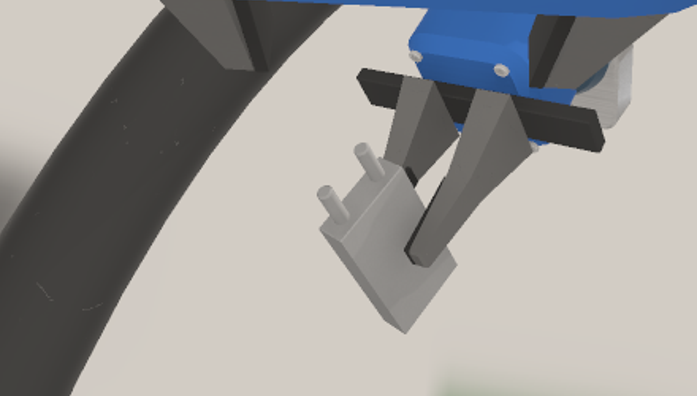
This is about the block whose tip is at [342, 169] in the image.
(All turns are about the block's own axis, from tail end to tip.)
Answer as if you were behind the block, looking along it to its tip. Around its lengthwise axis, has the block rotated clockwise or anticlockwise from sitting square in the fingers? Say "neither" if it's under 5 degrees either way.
anticlockwise
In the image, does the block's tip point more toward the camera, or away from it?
toward
